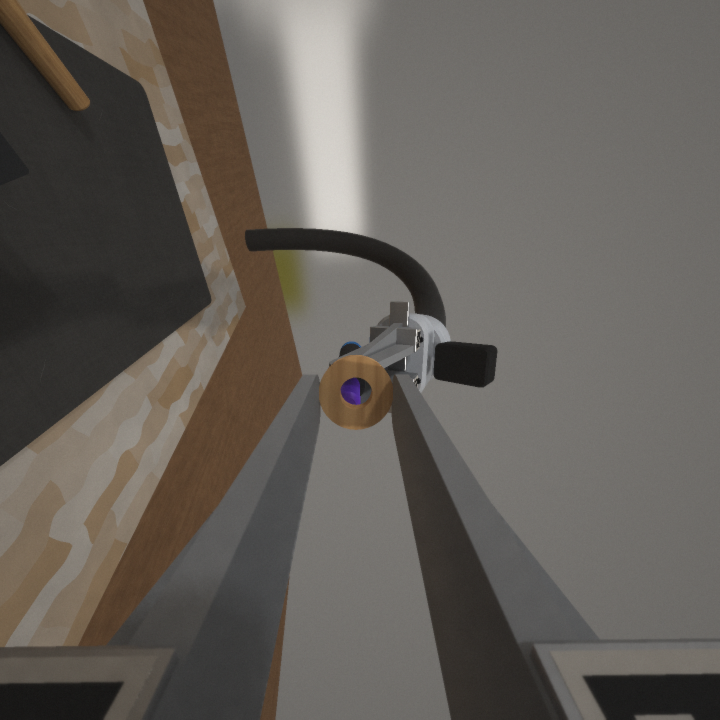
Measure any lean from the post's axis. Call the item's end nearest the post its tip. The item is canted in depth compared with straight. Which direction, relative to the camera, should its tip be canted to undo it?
Toward the camera
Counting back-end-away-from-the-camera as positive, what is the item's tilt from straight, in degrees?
-7 degrees
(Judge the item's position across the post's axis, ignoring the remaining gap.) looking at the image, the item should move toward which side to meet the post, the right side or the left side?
the left side
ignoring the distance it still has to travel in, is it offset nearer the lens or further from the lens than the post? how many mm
nearer the lens, 12 mm
